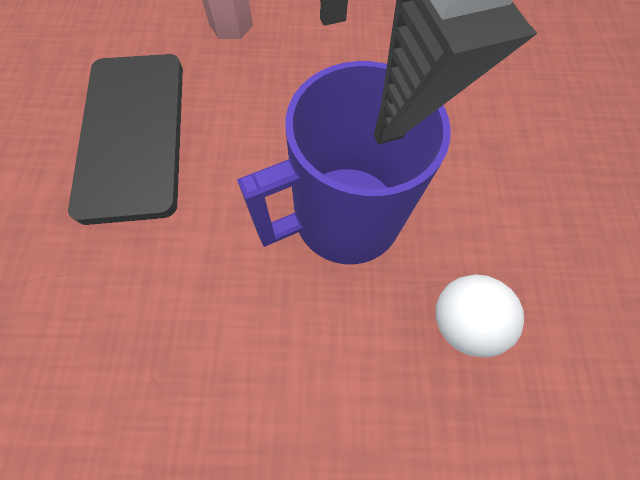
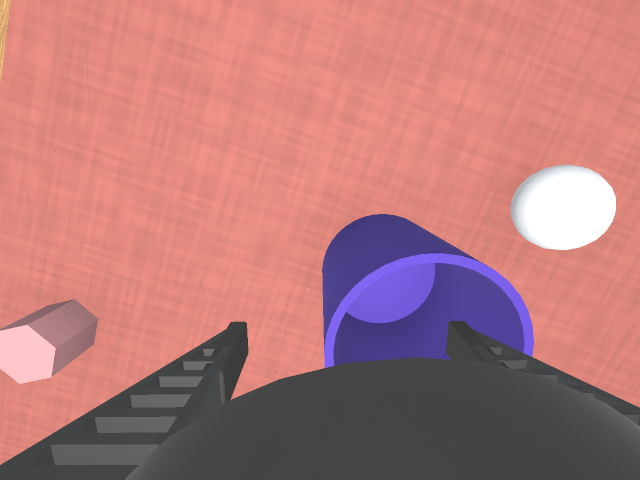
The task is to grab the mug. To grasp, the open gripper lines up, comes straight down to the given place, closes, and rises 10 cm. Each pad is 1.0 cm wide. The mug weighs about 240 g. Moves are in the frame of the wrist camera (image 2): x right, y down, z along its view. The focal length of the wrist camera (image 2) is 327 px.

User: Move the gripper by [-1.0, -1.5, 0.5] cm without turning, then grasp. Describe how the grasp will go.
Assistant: It's held firmly, and lifts cleanly.

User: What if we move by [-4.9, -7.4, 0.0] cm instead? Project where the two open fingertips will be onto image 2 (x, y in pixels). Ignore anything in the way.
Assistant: [116, 140] and [314, 139]

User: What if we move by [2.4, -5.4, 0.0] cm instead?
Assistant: [312, 191] and [511, 190]

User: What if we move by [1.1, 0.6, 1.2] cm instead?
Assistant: [280, 344] and [461, 343]

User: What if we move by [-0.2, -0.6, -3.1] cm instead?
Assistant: [215, 348] and [480, 347]
